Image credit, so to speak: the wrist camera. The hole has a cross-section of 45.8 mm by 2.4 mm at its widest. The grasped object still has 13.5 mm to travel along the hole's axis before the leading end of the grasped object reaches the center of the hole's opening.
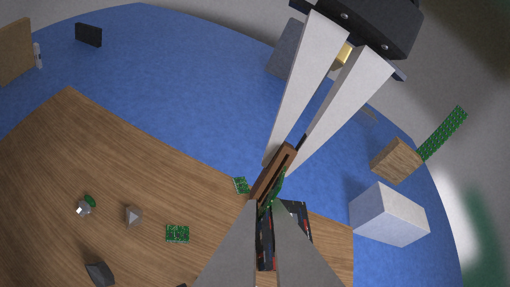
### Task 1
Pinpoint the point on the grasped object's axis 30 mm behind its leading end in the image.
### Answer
(261, 214)
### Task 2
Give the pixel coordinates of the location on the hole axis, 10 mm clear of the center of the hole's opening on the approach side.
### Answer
(273, 185)
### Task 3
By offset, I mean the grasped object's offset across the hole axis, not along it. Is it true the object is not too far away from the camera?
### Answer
No
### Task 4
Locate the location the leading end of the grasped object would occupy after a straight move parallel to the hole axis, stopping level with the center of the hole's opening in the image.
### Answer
(268, 183)
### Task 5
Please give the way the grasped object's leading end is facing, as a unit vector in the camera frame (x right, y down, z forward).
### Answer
[0.23, -0.20, 0.95]
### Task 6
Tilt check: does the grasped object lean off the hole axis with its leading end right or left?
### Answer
right
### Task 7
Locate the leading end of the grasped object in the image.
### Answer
(269, 192)
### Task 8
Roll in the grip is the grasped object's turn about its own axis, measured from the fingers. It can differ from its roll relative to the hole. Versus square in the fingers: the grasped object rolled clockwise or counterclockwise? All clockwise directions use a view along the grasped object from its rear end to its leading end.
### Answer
clockwise
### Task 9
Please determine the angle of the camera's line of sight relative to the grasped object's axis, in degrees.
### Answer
27°
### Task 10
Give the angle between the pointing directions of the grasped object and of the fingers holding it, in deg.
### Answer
12°
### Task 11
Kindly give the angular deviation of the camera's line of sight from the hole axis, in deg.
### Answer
24°
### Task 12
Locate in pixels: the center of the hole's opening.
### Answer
(272, 179)
